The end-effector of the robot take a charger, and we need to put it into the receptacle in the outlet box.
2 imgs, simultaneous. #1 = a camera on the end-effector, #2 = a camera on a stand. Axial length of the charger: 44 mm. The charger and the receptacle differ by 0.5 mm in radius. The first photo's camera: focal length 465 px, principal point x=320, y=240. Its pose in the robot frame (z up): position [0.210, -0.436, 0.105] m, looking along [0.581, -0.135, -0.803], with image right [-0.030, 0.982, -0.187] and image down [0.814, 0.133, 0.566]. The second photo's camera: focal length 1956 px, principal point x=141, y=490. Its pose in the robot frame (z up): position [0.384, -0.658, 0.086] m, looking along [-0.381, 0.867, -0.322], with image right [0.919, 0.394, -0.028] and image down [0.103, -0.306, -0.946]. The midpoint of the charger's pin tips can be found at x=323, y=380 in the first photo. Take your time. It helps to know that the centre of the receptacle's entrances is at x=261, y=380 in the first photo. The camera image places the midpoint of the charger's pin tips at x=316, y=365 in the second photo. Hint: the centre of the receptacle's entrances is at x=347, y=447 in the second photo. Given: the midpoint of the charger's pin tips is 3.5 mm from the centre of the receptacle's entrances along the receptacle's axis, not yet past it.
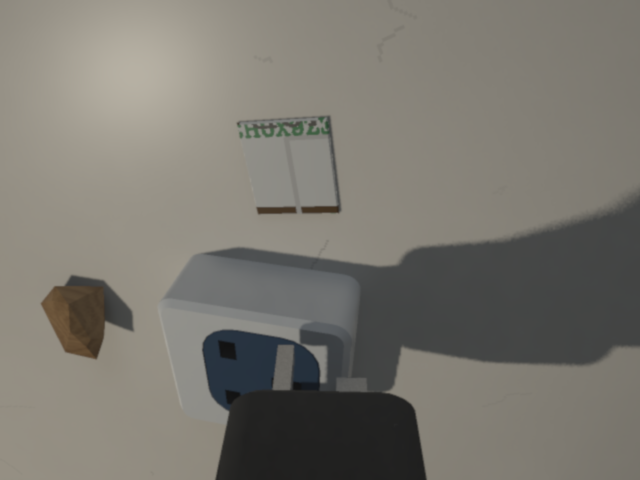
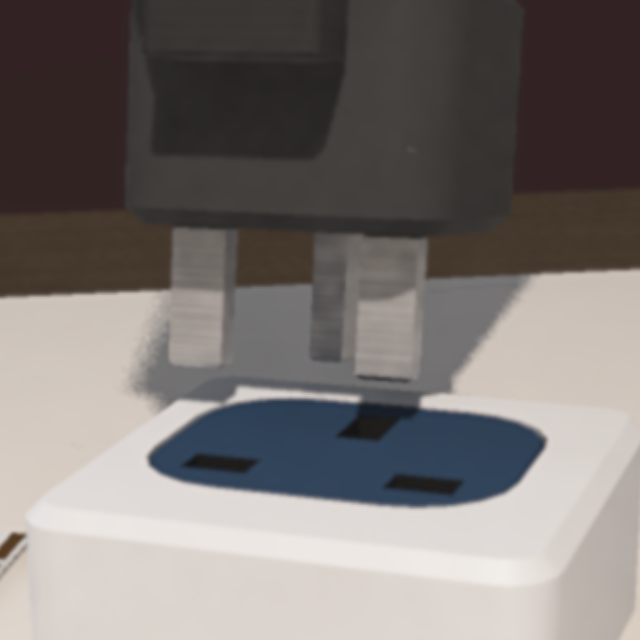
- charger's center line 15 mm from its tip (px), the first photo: x=322, y=431
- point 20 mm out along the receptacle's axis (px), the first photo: x=239, y=443
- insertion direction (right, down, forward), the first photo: [0.19, -0.57, 0.80]
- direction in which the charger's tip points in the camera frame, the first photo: [0.02, -0.58, 0.82]
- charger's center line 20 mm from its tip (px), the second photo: x=324, y=192
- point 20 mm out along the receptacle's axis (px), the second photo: x=349, y=264
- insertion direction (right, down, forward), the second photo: [0.03, 0.95, 0.32]
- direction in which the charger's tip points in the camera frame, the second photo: [-0.03, 0.98, 0.17]
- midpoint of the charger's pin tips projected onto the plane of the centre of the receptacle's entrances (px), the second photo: x=316, y=393
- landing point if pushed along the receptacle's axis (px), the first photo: x=325, y=370
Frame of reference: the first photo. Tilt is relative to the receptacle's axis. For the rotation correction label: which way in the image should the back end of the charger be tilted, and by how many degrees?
Left, 9°
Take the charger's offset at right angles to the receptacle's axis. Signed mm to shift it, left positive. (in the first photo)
16.6 mm
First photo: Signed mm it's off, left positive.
-16.6 mm
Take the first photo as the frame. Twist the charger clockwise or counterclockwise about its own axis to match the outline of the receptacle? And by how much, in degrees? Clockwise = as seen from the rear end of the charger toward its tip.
clockwise, 1 degree
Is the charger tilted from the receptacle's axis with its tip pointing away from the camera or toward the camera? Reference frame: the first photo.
away
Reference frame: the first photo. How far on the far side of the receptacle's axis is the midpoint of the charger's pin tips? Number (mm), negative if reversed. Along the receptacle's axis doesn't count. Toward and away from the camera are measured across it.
-13.1
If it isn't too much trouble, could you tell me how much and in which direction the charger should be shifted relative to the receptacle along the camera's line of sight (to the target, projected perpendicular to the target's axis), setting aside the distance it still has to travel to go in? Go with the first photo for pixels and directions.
13.1 mm away from the camera
